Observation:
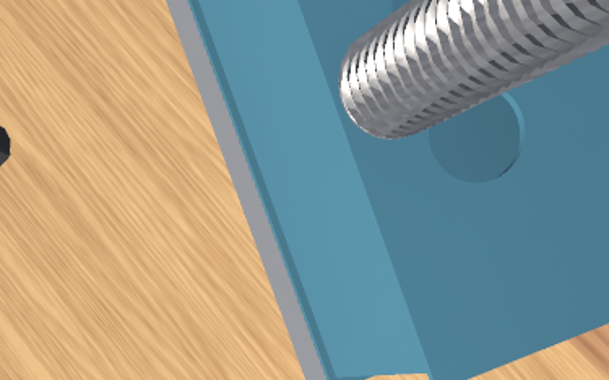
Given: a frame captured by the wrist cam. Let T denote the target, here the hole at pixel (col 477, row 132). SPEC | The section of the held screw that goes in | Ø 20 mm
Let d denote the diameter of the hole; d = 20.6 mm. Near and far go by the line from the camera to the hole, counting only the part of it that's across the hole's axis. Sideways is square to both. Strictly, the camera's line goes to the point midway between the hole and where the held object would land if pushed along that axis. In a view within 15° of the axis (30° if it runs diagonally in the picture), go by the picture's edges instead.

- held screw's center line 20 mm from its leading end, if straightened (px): (432, 52)
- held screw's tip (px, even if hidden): (388, 84)

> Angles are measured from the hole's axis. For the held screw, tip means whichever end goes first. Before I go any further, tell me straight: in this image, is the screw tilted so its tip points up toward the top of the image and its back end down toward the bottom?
Yes

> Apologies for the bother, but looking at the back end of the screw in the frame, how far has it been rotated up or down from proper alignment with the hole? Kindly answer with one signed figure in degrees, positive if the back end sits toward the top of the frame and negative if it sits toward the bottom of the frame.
-3°
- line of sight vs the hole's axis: 26°
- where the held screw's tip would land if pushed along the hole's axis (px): (328, 130)

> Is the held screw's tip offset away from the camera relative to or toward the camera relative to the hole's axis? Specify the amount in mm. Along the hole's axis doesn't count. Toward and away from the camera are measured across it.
26.8 mm toward

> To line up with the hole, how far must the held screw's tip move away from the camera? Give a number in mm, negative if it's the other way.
26.8

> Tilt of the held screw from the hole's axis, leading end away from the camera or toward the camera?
toward

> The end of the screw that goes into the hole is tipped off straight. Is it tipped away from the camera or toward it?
toward
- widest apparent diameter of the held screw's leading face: 104 px
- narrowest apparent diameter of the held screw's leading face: 95 px
